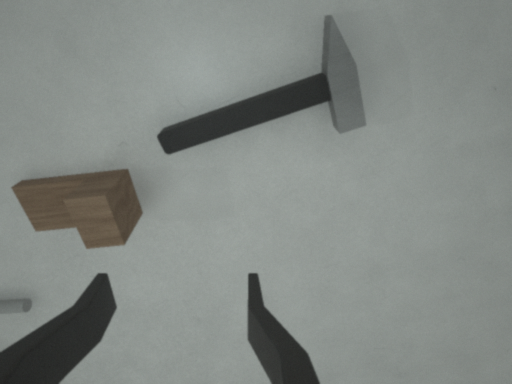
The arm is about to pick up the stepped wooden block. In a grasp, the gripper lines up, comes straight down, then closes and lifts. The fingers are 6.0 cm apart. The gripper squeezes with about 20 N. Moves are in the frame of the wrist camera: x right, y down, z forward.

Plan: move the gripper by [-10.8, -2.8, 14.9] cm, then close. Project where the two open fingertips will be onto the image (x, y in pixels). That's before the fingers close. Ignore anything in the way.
[71, 209] and [136, 209]

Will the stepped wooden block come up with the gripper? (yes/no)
yes

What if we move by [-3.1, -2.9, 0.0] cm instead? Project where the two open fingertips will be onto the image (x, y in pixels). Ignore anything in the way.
[42, 226] and [178, 227]

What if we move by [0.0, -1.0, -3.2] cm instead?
[68, 292] and [245, 292]

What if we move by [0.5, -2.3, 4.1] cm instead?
[153, 229] and [257, 229]

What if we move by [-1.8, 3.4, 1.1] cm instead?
[85, 355] and [211, 354]

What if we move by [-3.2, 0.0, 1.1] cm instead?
[57, 283] and [182, 283]

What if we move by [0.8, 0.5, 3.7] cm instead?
[157, 279] and [263, 279]
